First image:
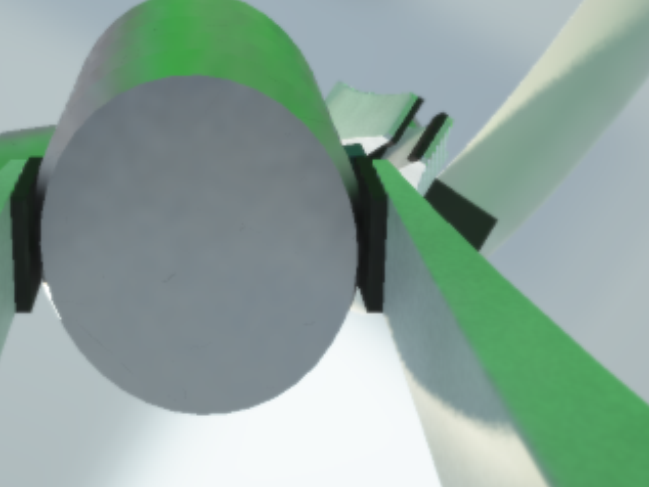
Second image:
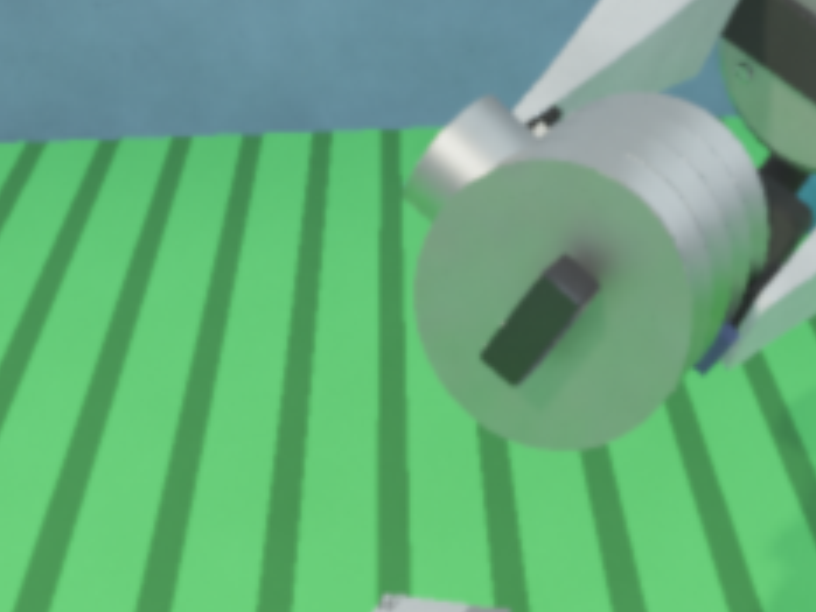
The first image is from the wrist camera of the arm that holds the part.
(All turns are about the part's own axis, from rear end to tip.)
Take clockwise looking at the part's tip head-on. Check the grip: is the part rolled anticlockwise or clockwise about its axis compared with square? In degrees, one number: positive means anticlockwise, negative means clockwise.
-8.4

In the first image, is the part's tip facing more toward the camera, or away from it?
Away

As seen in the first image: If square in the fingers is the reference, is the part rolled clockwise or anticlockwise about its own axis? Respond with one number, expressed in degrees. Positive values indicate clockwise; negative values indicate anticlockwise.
-8.4

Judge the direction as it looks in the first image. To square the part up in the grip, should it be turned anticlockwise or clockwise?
Clockwise
